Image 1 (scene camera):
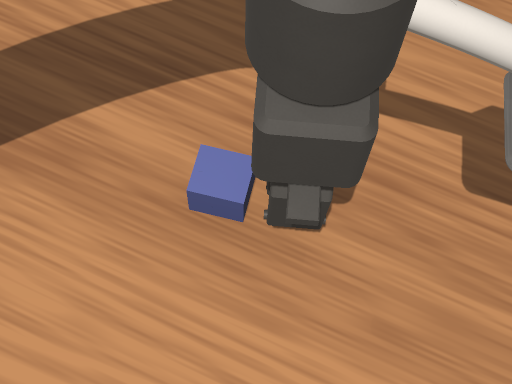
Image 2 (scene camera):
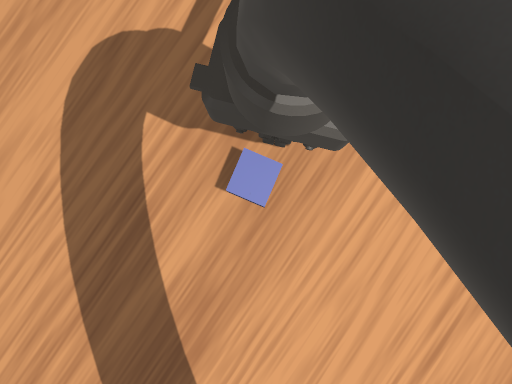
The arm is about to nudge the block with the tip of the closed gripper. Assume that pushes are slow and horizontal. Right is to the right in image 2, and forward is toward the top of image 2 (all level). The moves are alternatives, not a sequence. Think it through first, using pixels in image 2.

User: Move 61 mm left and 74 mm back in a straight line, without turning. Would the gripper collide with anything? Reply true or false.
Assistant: Path of the gripper's tip: [278, 127] to [183, 241]
Height above the table: 8 mm to 8 mm
After 10 mm, a finger hits the block at [253, 151].
Answer: true

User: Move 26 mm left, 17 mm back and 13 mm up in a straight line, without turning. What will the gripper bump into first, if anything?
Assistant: Path of the gripper's tip: [278, 127] to [236, 151]
Height above the table: 8 mm to 21 mm
After 13 mm, a finger hits the block at [247, 149].
Answer: The block

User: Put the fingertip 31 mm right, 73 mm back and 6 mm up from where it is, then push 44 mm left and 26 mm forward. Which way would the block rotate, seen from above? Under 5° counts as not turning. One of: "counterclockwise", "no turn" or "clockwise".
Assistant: Center of mass: [254, 178]
Path: [328, 241] to [258, 199]
Looking along the push, its line passes 10 mm left of the center of mass.
Pushing on the left turns it clockwise.
Answer: clockwise

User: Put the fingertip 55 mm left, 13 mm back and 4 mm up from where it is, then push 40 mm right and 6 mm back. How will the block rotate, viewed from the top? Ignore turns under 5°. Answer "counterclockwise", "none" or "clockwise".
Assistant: Center of mass: [254, 178]
Path: [191, 146] to [253, 156]
Looking along the push, its line passes 14 mm left of the center of mass.
Pushing on the left turns it clockwise.
Answer: clockwise

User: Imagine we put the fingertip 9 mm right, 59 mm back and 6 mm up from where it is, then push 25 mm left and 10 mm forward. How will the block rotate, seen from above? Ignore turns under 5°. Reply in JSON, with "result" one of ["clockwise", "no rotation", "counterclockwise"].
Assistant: Center of mass: [254, 178]
Path: [293, 218] to [254, 202]
Looking along the push, its line passes 15 mm left of the center of mass.
Pushing on the left turns it clockwise.
Answer: {"result": "clockwise"}

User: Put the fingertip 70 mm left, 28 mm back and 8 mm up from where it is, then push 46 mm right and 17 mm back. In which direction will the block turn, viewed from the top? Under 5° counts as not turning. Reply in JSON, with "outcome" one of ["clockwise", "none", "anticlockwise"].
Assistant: Center of mass: [254, 178]
Path: [167, 168] to [239, 195]
Looking along the push, its line passes 13 mm right of the center of mass.
Pushing on the right turns it counterclockwise.
Answer: {"outcome": "anticlockwise"}
